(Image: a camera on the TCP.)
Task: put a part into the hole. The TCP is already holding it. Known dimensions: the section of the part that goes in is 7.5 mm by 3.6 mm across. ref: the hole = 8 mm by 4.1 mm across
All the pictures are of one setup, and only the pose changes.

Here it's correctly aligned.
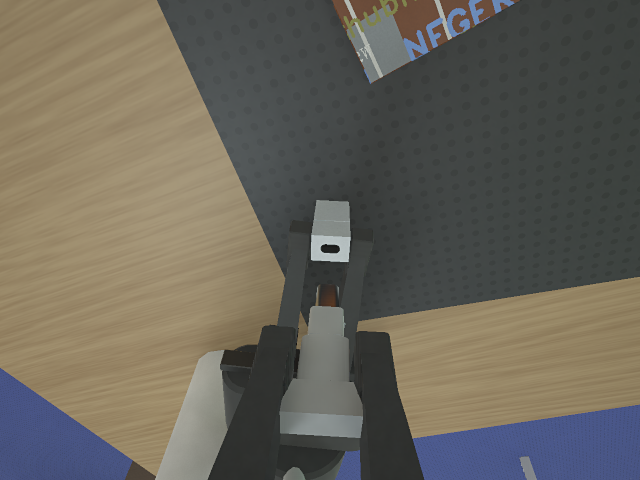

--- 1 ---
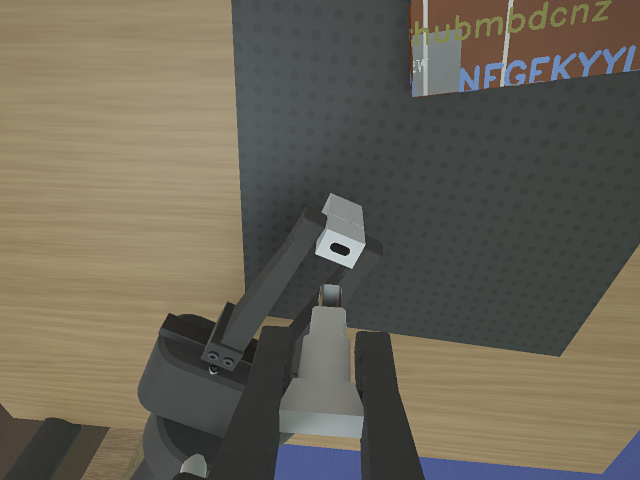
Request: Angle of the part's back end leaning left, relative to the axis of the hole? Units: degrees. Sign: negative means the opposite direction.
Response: +1
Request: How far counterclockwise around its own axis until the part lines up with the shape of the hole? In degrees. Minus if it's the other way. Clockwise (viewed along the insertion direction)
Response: -21
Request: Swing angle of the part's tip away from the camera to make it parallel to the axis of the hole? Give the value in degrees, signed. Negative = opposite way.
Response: 0
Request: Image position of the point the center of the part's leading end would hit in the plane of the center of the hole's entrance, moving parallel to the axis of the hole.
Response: [332, 261]
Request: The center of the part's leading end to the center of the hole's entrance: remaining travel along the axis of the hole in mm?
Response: 18 mm

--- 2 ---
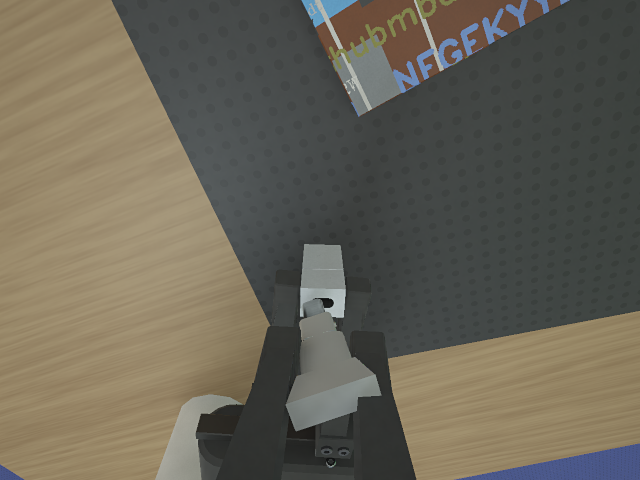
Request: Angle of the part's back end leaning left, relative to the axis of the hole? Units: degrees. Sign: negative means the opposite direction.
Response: -6
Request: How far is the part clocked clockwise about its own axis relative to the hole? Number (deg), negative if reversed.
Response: -18
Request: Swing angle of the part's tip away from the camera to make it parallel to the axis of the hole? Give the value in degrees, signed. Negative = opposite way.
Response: -10
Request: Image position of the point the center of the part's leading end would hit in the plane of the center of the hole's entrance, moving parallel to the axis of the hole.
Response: [312, 303]
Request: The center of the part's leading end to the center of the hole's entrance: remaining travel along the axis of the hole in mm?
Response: 1 mm

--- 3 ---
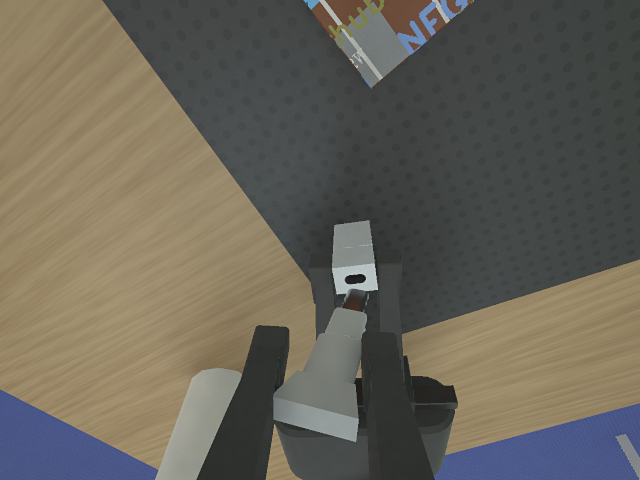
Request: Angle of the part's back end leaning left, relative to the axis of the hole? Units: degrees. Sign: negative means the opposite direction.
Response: +13
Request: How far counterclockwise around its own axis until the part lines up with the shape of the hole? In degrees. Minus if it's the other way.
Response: +12
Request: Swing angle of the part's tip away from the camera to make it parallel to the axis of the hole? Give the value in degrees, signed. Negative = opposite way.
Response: -4
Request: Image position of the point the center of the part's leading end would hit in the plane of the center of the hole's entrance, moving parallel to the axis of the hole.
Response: [357, 276]
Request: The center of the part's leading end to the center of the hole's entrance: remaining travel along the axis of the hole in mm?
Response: 11 mm

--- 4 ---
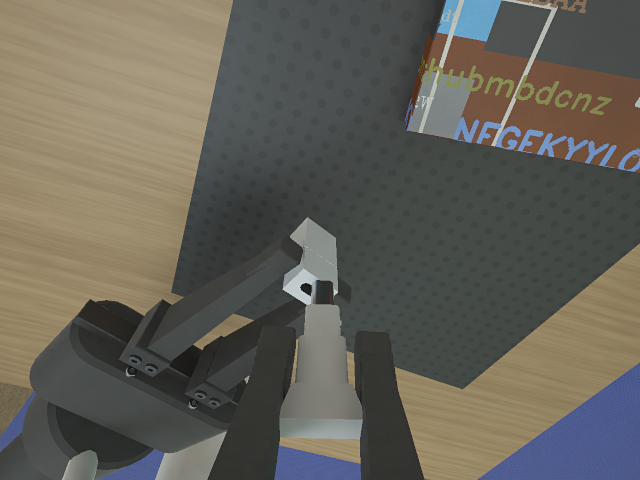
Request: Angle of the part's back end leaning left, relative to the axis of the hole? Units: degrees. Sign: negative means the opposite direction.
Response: 0
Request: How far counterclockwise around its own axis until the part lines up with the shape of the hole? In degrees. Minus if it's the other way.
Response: -38
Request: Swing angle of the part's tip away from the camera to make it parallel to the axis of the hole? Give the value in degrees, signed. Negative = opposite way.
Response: 0
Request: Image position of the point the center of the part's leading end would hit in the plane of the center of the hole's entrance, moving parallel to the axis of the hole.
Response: [322, 282]
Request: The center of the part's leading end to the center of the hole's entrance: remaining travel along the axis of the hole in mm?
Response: 1 mm

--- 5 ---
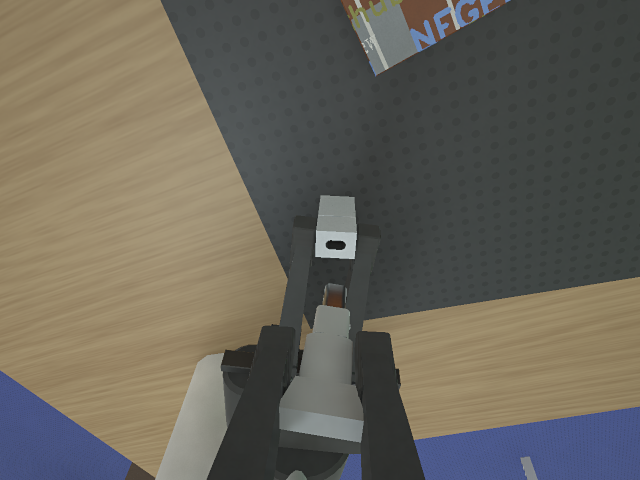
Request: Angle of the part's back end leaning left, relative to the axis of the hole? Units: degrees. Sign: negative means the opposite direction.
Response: +3
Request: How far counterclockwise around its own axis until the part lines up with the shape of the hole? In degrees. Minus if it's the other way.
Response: +5
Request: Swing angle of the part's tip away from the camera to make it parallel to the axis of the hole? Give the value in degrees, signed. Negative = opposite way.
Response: 0
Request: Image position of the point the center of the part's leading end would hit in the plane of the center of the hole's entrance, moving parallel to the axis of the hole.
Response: [336, 254]
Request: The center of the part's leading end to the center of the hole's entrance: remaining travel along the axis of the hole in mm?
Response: 23 mm

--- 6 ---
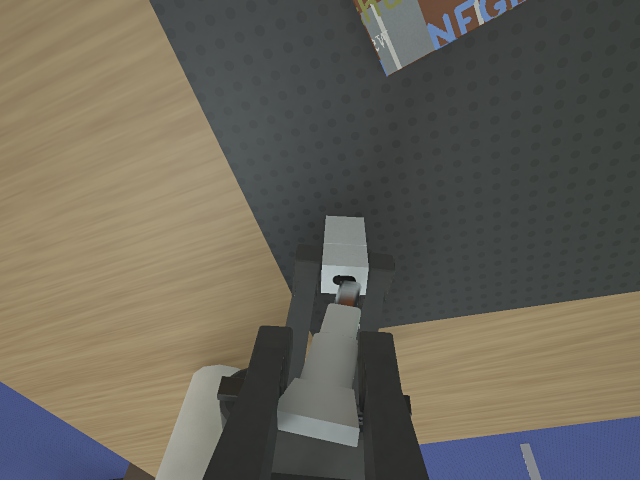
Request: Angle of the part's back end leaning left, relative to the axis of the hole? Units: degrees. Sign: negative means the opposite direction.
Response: +10
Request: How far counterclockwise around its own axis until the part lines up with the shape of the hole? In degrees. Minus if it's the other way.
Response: 0
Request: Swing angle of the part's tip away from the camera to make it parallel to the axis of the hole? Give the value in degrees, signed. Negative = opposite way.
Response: +2
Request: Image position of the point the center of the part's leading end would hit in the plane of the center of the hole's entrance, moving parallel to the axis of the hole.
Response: [350, 283]
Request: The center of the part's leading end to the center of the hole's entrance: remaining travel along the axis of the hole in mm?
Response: 1 mm

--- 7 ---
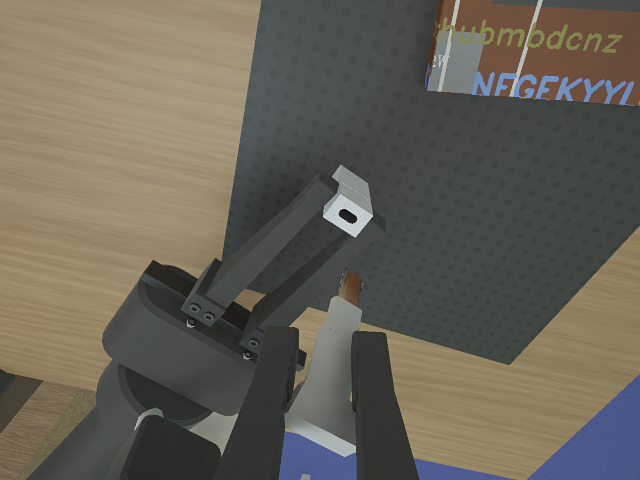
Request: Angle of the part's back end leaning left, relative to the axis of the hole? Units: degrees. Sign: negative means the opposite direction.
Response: +11
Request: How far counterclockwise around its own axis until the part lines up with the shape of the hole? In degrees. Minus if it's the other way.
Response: -1
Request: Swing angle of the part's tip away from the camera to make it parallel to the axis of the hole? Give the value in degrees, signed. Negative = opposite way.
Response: +11
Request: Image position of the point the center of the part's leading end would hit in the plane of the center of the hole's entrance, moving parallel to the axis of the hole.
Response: [351, 237]
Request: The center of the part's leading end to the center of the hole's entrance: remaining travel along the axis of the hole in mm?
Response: 28 mm
